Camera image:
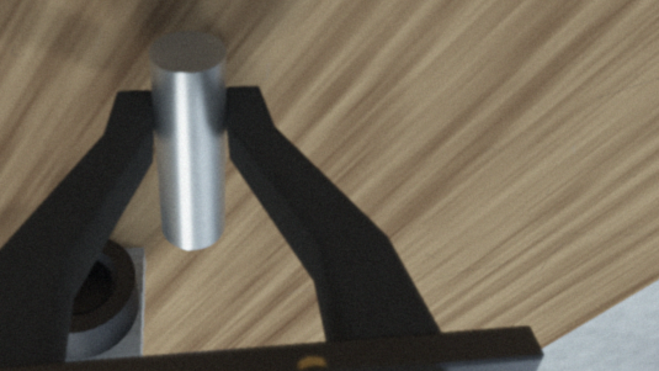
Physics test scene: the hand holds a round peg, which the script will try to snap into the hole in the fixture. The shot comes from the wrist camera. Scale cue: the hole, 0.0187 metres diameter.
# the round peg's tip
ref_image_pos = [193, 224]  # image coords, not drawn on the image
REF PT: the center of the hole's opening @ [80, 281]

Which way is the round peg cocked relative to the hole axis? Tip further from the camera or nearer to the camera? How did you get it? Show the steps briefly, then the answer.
If it were straight, the round peg would be seen about 36° from end-on
It's seen about 42° from end-on
Its rear end leans 42 - 36 = 6° further from the camera, so its tip points nearer to the camera
So: nearer
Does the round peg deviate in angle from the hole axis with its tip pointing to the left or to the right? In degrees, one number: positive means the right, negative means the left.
-1
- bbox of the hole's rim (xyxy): [49, 255, 111, 309]
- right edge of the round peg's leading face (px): [224, 218]
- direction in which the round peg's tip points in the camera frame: [-0.03, 0.83, 0.55]
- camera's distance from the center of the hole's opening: 21.9 cm
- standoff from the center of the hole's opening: 27.0 mm
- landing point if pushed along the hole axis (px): [195, 277]
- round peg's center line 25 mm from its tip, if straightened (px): [191, 165]
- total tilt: 5°
